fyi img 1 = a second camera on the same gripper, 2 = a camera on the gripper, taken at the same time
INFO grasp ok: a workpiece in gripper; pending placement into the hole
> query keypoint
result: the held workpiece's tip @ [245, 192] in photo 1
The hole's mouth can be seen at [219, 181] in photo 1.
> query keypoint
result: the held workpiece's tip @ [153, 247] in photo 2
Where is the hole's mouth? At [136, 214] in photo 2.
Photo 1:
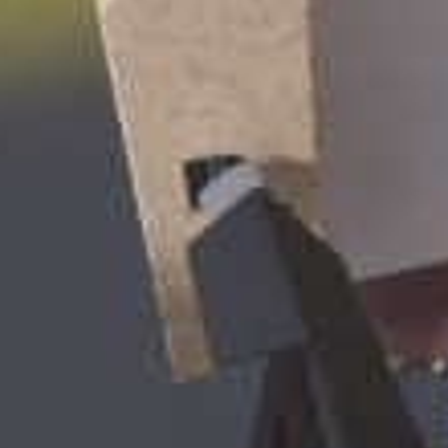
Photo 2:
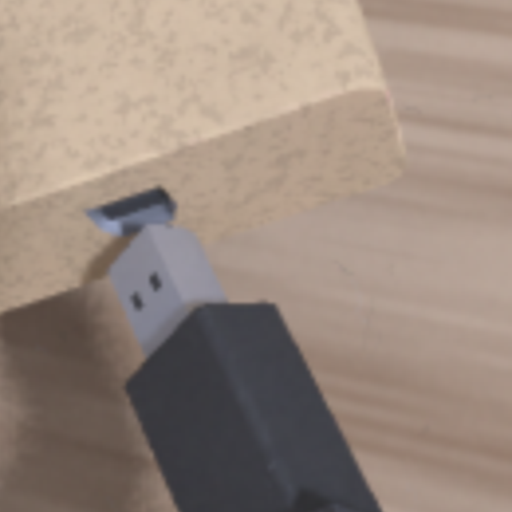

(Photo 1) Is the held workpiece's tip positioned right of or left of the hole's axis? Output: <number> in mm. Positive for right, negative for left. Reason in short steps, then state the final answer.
Tip at [245, 192], hole at [219, 181]
Gap along the axis ≈ 3.0 mm
Pushed straight in, it lands at [240, 175]
Its miss has a component of 22.4 px right
Scale that way ≈ 8.57 px/mm
Offset = 22.4 / 8.57 = 2.6 mm
Answer: +2.6
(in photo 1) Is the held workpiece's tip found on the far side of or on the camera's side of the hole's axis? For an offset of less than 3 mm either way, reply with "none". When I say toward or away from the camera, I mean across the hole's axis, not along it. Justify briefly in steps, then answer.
Photo 1: tip at [245, 192], hole at [219, 181]
Photo 2: tip at [153, 247], hole at [136, 214]
Let g be the gap along the axis, d the offset away from photo 1's camera, and s the offset to the right in photo 1
s ≈ 2.6 mm
In photo 1 it looks 1.9 mm out along the axis: 0.7 g + 0.72 d - 0.01 s = 1.9
In photo 2 it looks 1.1 mm across the axis (right is positive): -0.94 d + 0.35 s = 1.1
Solving: g = 3.0 mm, d = -0.2 mm
Answer: none
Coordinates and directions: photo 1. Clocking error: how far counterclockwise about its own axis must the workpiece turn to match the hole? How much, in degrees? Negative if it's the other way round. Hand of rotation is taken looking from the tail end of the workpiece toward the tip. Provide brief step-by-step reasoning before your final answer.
Across its tip, its midline runs from [222, 212] to [268, 171]
Matched to the hole, that would run from [214, 198] to [276, 185]
So it's rolled about 35° counterclockwise
Answer: -35
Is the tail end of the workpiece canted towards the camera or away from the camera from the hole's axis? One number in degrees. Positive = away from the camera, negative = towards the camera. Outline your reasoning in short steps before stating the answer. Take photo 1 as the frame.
Tip at [245, 192]
30 mm back along its center line: [302, 363]
If it were straight, that would be at [303, 406]
The difference has a component of 35.9 px towards the camera
At about 6.18 px/mm, that's 35.9 / 6.18 = 5.8 mm
Its tail end leans asin(5.8 / 30) = 11° that way, so its tip points away from the camera
Answer: -11
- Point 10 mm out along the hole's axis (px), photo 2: [154, 300]
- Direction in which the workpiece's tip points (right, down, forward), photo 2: [-0.45, -0.81, 0.38]
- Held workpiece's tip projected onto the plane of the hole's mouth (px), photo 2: [148, 222]
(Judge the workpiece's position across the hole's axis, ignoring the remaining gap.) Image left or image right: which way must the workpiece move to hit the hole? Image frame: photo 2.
Image left
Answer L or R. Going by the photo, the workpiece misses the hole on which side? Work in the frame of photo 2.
R
